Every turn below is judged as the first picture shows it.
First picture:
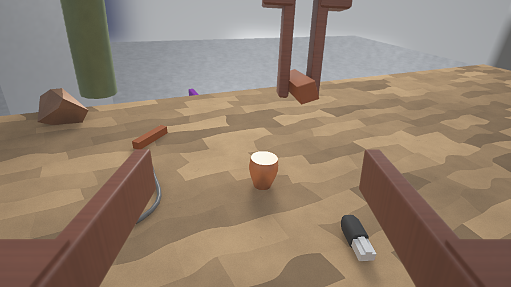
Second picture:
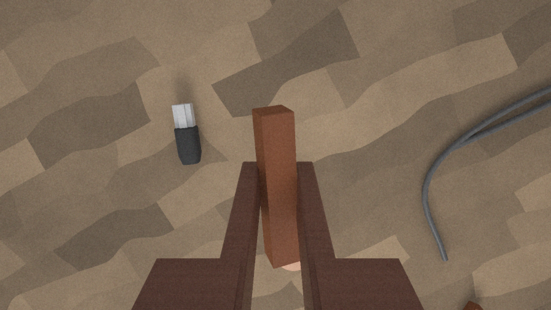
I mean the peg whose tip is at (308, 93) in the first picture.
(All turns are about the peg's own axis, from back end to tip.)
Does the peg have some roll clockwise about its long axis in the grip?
no
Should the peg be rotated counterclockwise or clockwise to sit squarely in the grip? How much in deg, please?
clockwise, 20°
